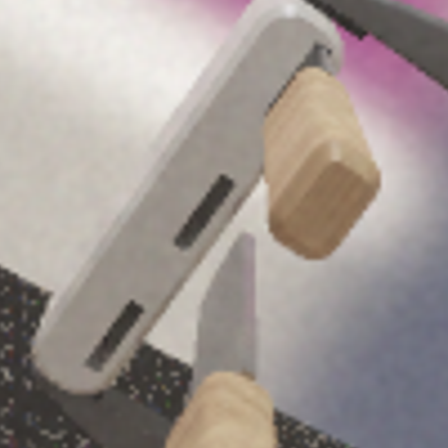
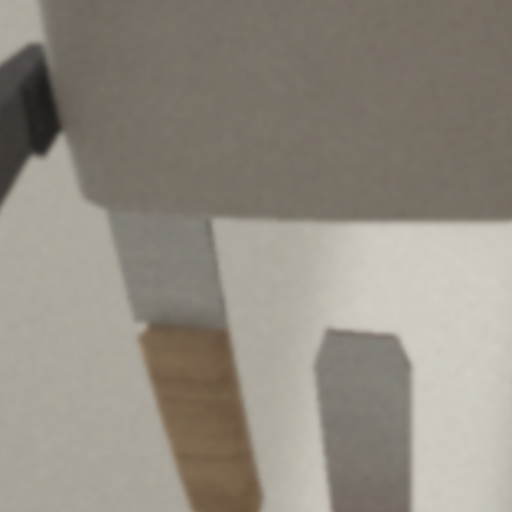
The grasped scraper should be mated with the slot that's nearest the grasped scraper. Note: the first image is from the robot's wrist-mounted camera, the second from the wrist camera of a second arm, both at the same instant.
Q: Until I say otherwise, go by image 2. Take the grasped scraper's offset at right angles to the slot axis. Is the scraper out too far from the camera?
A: No
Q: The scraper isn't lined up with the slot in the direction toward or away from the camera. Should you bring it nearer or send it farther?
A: Farther
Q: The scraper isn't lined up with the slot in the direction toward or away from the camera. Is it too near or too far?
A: Too near
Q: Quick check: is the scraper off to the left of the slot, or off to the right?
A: It's off to the left.
